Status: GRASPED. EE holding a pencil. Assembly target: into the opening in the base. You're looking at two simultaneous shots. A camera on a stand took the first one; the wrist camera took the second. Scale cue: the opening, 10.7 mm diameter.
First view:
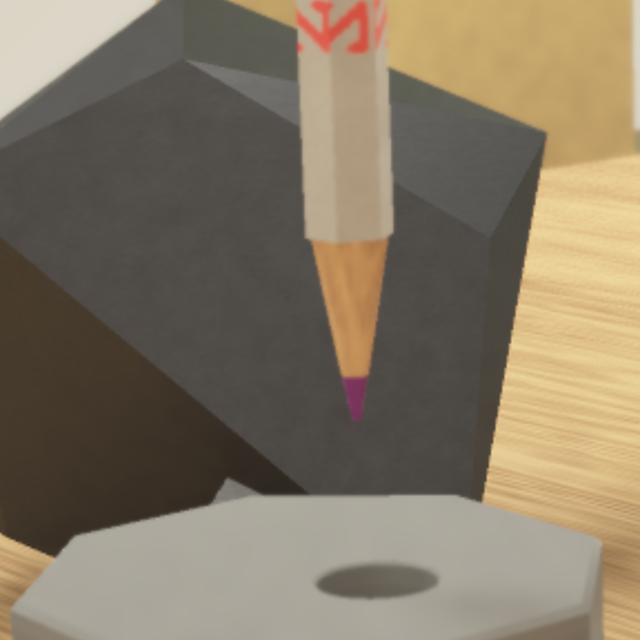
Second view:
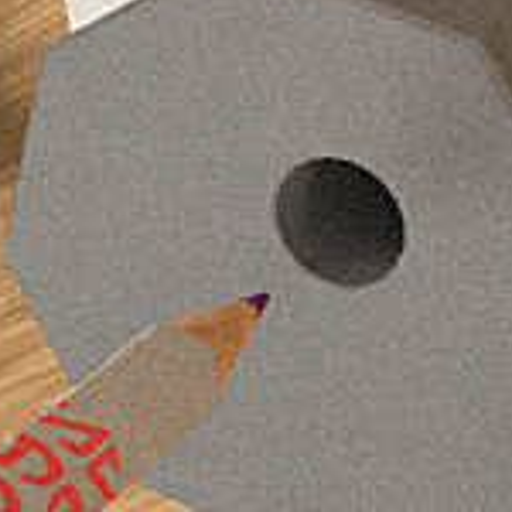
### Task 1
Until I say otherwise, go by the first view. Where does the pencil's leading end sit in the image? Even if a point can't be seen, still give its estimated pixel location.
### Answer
(356, 419)

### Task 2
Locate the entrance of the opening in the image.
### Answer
(377, 579)

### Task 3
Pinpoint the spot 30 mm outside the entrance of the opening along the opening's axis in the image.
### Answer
(364, 237)

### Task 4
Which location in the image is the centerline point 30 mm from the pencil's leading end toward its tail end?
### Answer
(343, 67)

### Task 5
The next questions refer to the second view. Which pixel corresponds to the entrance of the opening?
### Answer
(338, 223)

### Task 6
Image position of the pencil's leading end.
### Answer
(265, 296)

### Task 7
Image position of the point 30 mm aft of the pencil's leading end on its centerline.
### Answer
(83, 448)

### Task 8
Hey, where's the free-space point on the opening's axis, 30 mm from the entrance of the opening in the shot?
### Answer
(178, 355)

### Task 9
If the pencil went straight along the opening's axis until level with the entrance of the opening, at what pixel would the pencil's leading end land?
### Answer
(336, 237)

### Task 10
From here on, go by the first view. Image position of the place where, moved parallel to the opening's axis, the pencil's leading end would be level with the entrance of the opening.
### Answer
(363, 580)

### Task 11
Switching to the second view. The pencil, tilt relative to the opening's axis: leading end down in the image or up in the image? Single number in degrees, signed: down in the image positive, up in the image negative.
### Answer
0

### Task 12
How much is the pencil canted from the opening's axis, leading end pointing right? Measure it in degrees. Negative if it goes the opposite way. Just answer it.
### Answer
0

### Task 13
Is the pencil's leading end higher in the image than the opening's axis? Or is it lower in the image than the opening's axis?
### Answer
Lower
